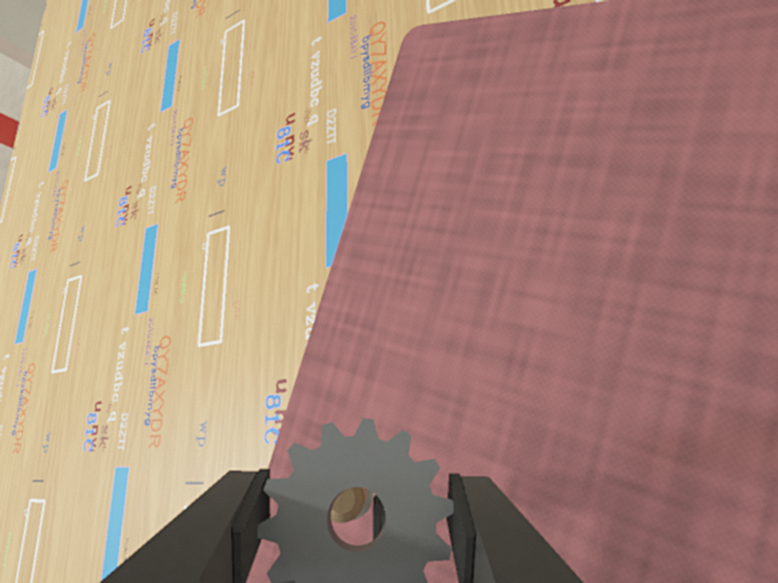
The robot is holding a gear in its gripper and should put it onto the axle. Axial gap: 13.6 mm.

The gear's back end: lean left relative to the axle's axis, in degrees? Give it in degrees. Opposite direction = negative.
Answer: 0
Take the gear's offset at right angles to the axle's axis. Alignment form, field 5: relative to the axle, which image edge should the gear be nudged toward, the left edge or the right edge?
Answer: Left edge
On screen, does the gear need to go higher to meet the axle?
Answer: Yes
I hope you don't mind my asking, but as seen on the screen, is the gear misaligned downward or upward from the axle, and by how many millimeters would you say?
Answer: Downward, 1.5 mm
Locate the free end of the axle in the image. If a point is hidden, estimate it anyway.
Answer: (341, 499)
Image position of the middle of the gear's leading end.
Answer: (358, 515)
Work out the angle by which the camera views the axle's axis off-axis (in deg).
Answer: 5°
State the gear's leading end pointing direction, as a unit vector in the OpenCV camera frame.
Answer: [-0.01, 0.35, 0.94]
